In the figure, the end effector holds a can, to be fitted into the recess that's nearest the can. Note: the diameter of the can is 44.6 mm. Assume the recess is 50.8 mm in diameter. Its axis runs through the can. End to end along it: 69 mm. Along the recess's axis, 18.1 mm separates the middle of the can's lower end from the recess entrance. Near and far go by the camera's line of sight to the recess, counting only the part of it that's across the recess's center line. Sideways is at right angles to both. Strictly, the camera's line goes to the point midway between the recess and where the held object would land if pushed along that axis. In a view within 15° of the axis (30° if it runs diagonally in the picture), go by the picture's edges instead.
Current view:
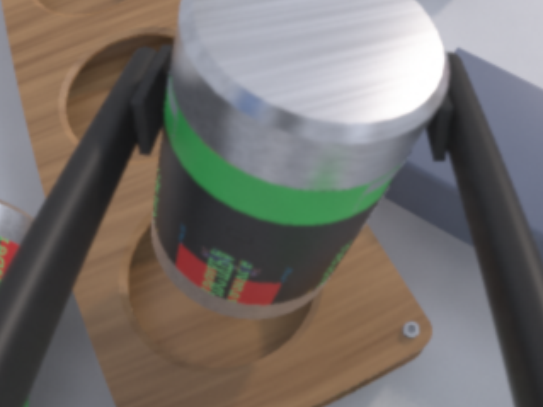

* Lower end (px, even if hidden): [244, 235]
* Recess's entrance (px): [219, 273]
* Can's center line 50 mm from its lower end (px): [293, 101]
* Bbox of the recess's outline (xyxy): [126, 189, 316, 366]
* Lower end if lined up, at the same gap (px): [209, 248]
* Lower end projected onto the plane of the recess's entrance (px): [251, 262]
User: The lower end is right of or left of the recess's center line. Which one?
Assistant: Right
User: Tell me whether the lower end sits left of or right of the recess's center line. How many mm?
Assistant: Right, 9 mm
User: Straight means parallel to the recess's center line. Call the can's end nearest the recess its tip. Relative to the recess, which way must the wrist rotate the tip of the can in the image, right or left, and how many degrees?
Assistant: Right, 16 degrees
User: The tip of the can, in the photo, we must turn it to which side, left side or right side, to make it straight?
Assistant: right
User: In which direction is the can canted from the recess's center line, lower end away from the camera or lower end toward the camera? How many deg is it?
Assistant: Toward, 1°
